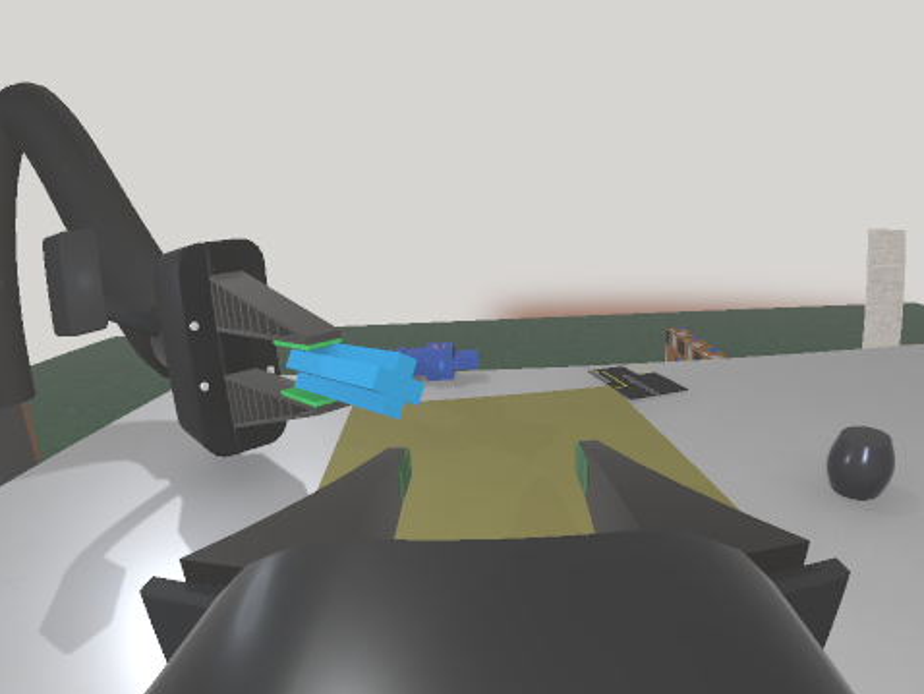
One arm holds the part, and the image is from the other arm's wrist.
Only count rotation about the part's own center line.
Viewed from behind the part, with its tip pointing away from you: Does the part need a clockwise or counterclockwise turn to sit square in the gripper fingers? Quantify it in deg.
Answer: Clockwise, 30°
